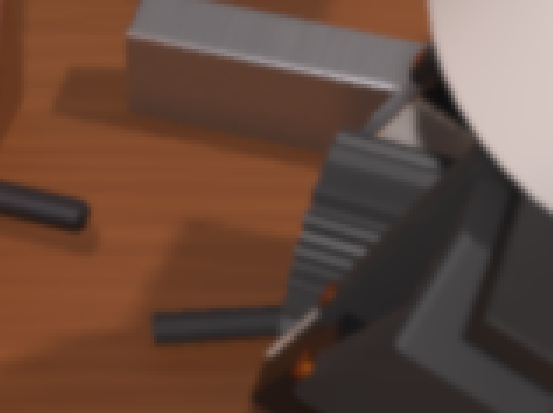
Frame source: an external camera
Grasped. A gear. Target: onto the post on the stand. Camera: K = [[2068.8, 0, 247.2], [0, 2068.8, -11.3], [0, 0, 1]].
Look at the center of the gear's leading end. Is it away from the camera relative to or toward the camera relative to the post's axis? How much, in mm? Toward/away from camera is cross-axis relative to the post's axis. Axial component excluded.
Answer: Unclear from this view: somewhere between 3.0 mm toward and 9.0 mm away. A closer look or another angle would help.
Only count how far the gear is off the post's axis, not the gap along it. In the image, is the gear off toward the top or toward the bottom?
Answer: Top
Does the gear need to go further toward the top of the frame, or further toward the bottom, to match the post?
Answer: Further toward the bottom
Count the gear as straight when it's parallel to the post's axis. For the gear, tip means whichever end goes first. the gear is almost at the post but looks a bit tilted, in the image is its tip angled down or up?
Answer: its tip is angled up.
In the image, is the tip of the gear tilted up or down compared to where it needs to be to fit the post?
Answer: up
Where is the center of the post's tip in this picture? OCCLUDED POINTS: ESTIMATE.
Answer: (87, 217)
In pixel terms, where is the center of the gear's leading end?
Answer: (314, 243)
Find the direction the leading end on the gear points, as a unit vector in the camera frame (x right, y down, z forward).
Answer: [-0.95, -0.25, 0.20]
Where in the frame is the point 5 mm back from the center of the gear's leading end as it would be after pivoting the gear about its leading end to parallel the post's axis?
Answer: (340, 249)
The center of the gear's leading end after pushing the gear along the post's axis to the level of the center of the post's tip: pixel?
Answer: (93, 191)
